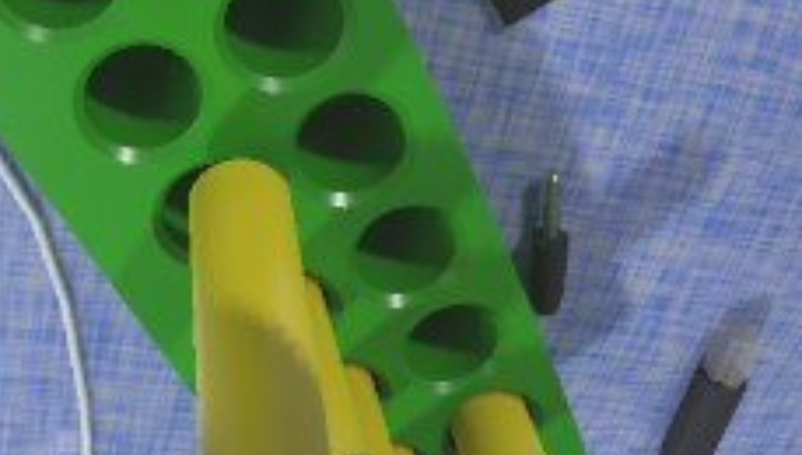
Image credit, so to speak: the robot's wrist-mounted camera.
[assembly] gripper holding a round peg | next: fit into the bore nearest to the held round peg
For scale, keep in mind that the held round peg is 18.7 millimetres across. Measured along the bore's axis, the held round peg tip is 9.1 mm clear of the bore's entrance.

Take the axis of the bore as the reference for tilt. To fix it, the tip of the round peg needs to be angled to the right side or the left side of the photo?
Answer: It needs to be angled to the left side.
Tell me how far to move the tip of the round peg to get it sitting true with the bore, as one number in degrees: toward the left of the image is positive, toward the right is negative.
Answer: 4°
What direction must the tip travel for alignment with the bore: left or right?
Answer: Left
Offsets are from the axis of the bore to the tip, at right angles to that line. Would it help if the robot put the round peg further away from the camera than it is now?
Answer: Yes
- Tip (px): [239, 202]
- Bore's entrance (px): [217, 216]
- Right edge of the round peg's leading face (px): [289, 193]
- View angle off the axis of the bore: 34°
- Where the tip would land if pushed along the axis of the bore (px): [233, 176]
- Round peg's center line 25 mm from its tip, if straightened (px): [259, 285]
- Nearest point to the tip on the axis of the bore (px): [223, 244]
